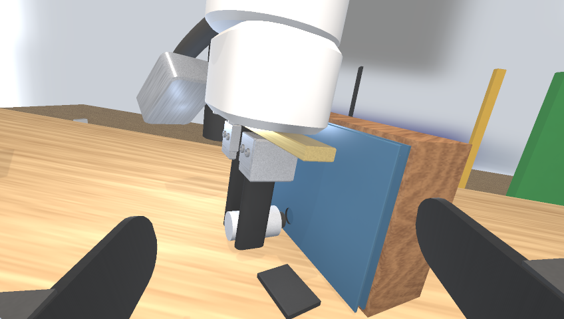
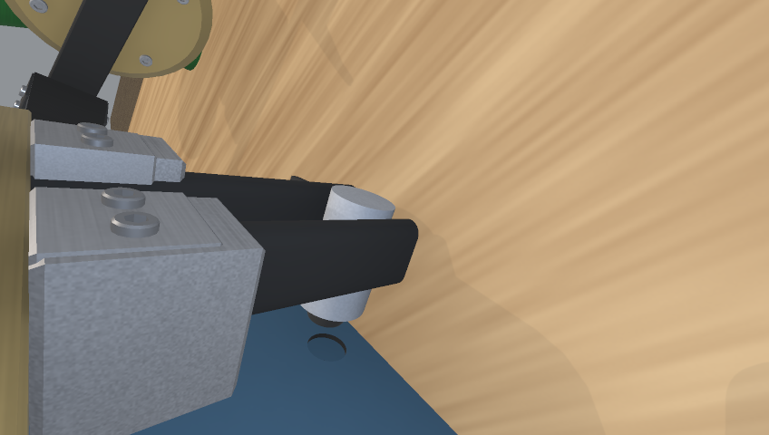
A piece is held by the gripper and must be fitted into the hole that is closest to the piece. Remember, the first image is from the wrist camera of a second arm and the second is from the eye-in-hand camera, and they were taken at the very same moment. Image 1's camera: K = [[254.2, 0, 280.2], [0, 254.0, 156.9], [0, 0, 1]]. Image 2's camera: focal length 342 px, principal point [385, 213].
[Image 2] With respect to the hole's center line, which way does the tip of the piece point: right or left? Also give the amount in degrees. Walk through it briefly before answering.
Tip at [325, 315]
30 mm back along its center line: [354, 226]
If it were straight, that would be at [354, 226]
The difference has a component of 0.4 px right
At about 3.57 px/mm, that's 0.4 / 3.57 = 0.1 mm
Its back end leans asin(0.1 / 30) = 0° that way
=> 0°
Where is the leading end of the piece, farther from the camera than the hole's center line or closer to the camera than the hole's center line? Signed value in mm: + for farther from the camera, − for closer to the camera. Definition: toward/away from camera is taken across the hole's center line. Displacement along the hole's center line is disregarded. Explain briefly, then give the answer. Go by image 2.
Image 2: tip at [325, 315], hole at [327, 346]
Image 1: tip at [282, 219], hole at [289, 215]
Let g be the gap along the axis, d the offset away from image 2's camera, and s the offset to the right in image 2
s ≈ -3.4 mm
In image 2 it looks 8.1 mm out along the axis: 0.79 g + 0.61 d + 0.01 s = 8.1
In image 1 it looks 2.0 mm across the axis (down is positive): 0.97 d + 0.22 s = 2.0
Solving: g = 8.1 mm, d = 2.8 mm
=> 2.8
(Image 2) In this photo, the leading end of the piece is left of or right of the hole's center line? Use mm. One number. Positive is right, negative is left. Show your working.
Tip at [325, 315], hole at [327, 346]
Gap along the axis ≈ 8.2 mm
Pushed straight in, it lands at [318, 337]
Its miss has a component of 11.0 px left
Scale that way ≈ 3.27 px/mm
Offset = 11.0 / 3.27 = 3.4 mm
=> -3.4
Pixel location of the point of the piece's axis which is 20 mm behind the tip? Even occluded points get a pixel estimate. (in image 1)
[255, 222]
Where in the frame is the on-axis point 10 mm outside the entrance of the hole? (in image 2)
[336, 319]
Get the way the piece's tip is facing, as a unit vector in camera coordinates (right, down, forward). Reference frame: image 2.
[-0.32, 0.91, 0.26]
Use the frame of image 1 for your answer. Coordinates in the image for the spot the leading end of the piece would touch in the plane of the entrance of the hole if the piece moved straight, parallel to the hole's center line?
[292, 218]
